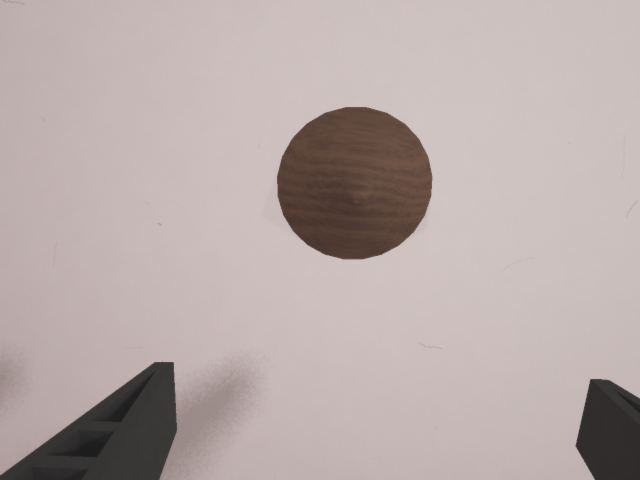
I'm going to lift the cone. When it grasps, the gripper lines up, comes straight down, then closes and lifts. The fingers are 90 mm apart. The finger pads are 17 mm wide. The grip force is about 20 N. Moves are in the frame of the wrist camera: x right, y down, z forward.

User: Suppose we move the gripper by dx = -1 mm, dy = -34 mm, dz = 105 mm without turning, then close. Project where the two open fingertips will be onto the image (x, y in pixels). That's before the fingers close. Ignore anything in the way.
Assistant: (241, 241) and (455, 250)

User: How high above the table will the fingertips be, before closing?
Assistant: 10 mm

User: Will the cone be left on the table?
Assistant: Yes
